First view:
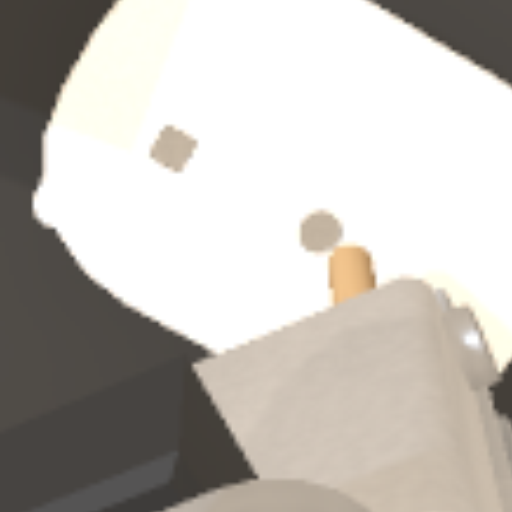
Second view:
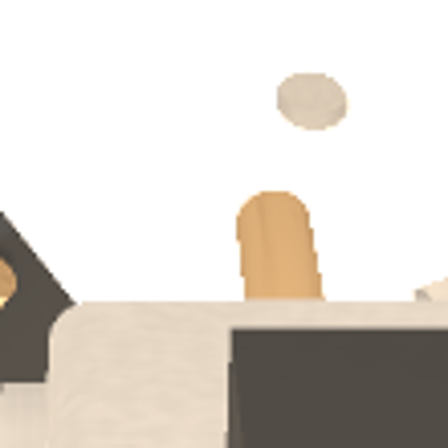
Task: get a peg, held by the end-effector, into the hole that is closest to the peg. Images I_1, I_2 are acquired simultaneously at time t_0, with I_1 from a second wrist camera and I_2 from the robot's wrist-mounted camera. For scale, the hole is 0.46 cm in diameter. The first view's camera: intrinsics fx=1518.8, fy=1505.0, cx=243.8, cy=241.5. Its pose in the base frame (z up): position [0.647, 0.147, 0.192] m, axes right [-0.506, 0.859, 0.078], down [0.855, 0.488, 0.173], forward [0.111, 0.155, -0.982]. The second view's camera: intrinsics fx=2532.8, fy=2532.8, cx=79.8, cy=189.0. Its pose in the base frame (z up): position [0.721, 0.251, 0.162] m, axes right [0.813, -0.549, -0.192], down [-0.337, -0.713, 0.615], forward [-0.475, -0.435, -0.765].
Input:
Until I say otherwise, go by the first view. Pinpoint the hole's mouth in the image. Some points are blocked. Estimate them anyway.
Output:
x=321, y=233
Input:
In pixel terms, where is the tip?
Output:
x=350, y=263
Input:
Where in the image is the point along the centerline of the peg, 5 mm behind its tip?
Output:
x=353, y=288
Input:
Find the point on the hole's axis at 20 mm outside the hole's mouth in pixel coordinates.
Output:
x=349, y=269
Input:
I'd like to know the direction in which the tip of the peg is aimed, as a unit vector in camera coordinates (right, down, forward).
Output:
[0.00, -0.44, 0.90]
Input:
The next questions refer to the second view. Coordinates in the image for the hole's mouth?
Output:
x=311, y=102
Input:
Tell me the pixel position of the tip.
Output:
x=273, y=223
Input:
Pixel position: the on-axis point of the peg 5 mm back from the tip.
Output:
x=279, y=263
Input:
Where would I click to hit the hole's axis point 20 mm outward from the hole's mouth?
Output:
x=267, y=312
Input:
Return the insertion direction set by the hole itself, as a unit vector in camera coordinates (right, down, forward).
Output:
[0.19, -0.61, 0.77]
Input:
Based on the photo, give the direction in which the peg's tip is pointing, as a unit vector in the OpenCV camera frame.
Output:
[0.00, -0.44, 0.90]
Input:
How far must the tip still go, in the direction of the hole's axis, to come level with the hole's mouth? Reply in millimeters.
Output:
13.5 mm
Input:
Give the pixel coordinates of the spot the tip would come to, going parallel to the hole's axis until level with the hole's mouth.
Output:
x=302, y=86
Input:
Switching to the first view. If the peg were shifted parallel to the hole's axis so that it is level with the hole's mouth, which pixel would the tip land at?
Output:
x=331, y=240
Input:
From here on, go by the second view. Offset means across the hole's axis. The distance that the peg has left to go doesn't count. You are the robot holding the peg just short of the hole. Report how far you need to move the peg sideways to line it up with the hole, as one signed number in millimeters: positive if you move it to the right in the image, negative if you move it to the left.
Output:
+0.7 mm
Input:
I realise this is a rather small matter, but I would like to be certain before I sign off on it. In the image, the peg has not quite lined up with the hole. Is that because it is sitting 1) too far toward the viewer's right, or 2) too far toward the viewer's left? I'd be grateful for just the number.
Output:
2
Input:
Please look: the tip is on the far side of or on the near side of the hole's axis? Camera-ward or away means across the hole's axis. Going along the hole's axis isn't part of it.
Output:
Near side
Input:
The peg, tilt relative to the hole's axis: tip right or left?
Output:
Left
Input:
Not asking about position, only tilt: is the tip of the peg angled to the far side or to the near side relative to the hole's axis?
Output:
Far side
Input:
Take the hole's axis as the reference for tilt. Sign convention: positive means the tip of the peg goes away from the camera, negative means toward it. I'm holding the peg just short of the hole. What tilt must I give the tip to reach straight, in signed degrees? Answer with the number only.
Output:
-14
